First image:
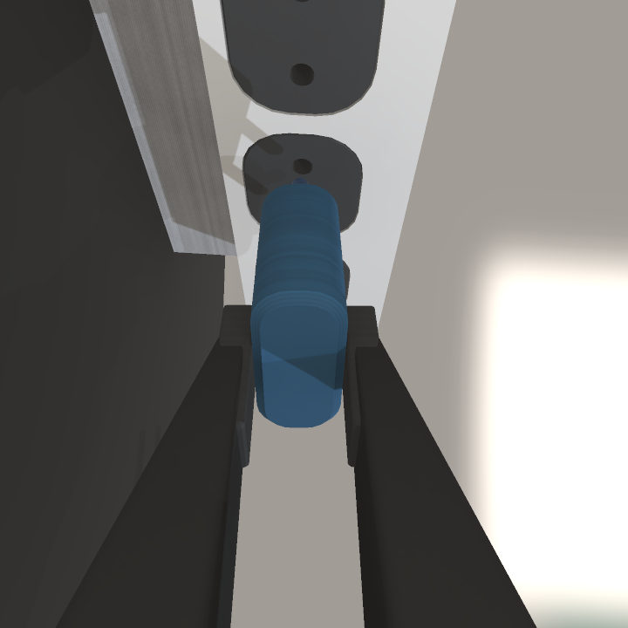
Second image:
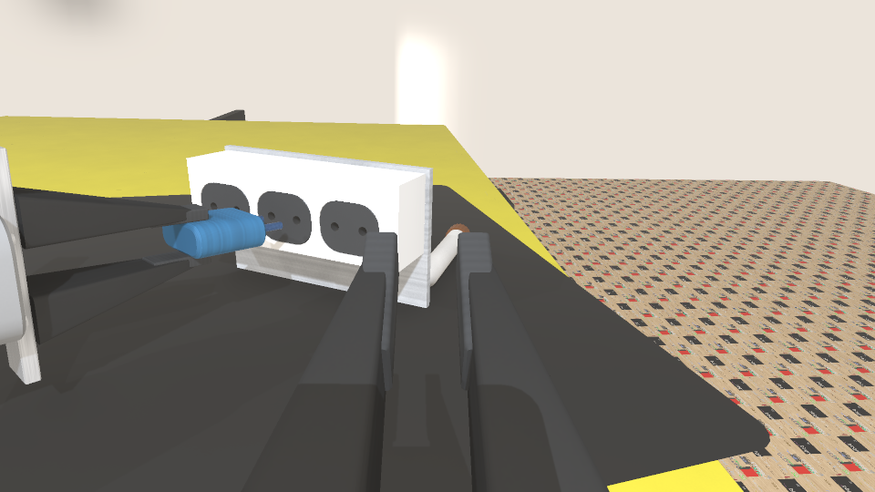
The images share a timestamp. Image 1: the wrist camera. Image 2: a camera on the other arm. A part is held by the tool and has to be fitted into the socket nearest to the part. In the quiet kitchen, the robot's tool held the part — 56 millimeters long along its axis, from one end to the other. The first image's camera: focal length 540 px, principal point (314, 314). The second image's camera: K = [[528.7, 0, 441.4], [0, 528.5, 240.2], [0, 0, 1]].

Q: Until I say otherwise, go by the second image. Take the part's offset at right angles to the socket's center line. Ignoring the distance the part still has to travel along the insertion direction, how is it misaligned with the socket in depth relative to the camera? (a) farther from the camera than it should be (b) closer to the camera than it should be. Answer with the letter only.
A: a
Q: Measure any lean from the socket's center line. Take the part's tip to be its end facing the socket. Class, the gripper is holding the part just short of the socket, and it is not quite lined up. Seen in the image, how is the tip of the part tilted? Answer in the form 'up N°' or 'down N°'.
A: down 11°
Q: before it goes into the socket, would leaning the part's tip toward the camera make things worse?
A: yes
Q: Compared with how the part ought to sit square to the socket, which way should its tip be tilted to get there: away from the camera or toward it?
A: Away from the camera
